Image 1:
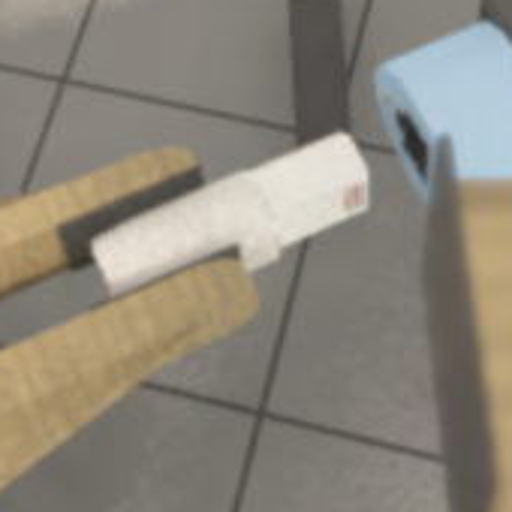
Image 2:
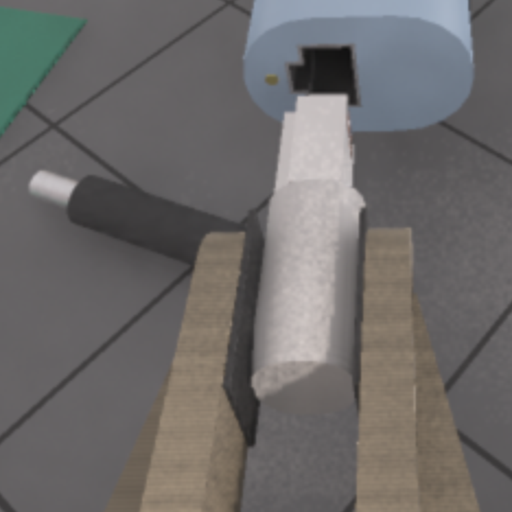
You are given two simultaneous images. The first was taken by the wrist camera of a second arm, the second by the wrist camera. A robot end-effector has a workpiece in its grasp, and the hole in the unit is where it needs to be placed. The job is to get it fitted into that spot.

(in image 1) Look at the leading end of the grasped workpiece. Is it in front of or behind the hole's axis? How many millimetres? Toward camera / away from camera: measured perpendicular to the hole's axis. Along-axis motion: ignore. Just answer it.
0.0 mm
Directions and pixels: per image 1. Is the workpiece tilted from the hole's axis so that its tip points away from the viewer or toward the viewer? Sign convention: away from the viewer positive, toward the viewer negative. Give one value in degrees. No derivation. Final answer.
0
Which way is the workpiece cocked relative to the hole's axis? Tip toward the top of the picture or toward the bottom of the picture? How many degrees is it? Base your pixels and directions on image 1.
0 deg
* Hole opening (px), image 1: (415, 146)
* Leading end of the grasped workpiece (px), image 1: (358, 171)
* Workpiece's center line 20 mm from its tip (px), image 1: (231, 227)
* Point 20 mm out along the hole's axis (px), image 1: (289, 201)
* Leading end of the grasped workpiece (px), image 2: (326, 122)
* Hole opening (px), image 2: (330, 77)
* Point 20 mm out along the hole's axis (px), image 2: (321, 184)
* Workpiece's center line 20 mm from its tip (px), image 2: (316, 242)
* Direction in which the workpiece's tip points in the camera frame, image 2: [-0.01, -0.72, 0.69]
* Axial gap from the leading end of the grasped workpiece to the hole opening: 9.1 mm
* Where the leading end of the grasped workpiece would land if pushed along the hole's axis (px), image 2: (330, 77)
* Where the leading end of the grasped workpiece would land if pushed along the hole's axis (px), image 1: (415, 146)
